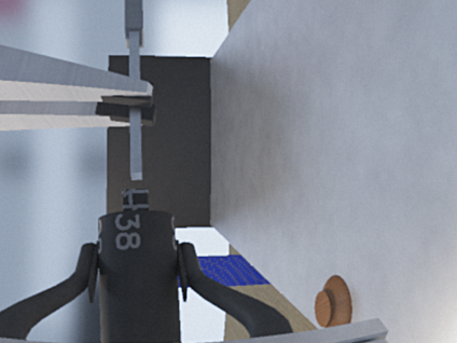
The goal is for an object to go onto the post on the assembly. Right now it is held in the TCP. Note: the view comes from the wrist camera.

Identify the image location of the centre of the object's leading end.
(135, 194)

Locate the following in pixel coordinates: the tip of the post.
(136, 176)

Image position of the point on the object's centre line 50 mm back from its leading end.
(141, 341)

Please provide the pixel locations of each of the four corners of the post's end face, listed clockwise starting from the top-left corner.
(130, 172), (141, 172), (142, 179), (131, 179)

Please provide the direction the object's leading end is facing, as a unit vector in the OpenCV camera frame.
[-0.04, -0.92, 0.39]

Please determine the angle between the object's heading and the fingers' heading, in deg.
53 deg

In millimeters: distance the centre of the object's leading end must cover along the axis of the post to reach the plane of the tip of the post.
6 mm

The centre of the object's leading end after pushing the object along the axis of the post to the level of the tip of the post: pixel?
(135, 177)

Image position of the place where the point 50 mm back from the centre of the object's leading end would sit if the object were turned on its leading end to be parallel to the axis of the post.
(137, 339)

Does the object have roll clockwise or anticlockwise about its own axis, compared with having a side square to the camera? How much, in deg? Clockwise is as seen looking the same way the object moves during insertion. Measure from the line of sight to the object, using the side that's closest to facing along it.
0 deg

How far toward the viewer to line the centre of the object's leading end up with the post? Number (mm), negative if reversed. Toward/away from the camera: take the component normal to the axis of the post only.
2

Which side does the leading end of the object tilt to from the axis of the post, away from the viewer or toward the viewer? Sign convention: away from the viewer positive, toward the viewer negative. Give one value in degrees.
5
